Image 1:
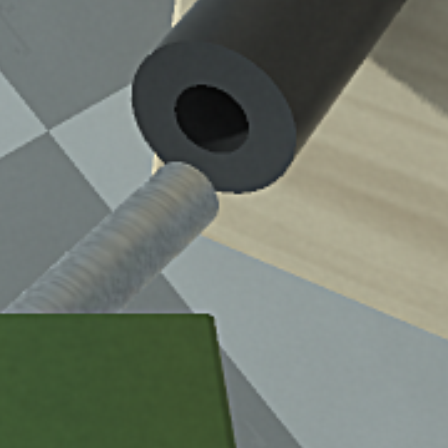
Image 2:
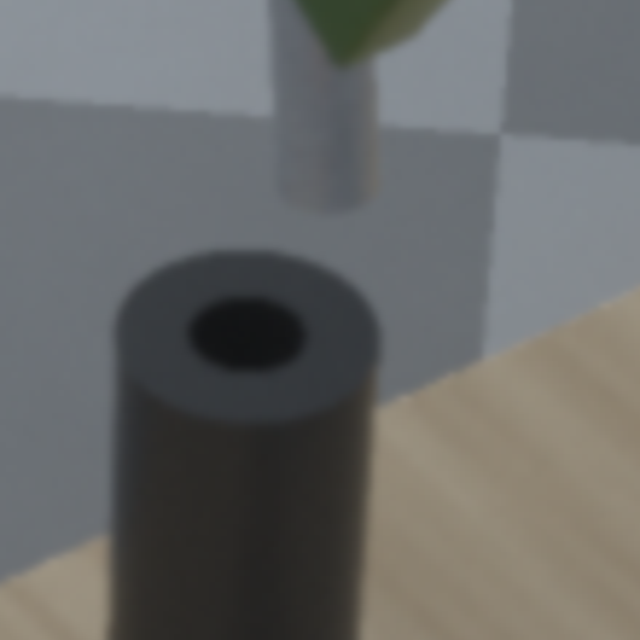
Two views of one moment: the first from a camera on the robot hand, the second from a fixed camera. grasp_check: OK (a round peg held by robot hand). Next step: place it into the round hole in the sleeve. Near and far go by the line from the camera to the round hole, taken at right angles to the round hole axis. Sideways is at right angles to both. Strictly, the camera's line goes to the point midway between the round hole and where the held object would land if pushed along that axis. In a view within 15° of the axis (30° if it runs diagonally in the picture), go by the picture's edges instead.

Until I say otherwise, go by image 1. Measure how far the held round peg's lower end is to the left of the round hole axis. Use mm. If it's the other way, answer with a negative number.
-1.7
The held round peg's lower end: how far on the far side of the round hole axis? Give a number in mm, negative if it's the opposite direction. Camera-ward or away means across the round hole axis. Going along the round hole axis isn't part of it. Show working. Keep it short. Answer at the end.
Image 1: tip at x=187, y=193, round hole at x=211, y=119
Image 2: tip at x=327, y=185, round hole at x=247, y=334
Let g be the gap along the axis, d the offset away from image 1's camera, and s the offset to the right in image 1
s ≈ 1.7 mm
In image 1 it looks 4.3 mm out along the axis: 0.68 g + 0.73 d - 0.01 s = 4.3
In image 2 it looks 6.6 mm out along the axis: 0.76 g - 0.19 d - 0.62 s = 6.6
Solving: g = 9.4 mm, d = -2.8 mm
Final answer: -2.8
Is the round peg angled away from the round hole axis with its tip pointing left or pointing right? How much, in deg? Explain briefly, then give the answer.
Tip at x=187, y=193
10 mm back along its center line: x=88, y=287
If it were straight, that would be at x=107, y=297
The difference has a component of 21.2 px left
At about 17.95 px/mm, that's 21.2 / 17.95 = 1.2 mm
Its rear end leans asin(1.2 / 10) = 7° that way, so its tip points right
Final answer: 7 degrees right
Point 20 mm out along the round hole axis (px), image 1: x=59, y=309
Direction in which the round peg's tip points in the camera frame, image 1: [0.63, -0.56, 0.55]
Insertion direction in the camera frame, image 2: [0.02, 0.76, 0.65]
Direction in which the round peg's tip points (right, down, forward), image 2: [0.09, 0.82, 0.56]
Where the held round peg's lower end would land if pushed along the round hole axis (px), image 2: x=318, y=349
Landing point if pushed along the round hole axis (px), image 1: x=251, y=109
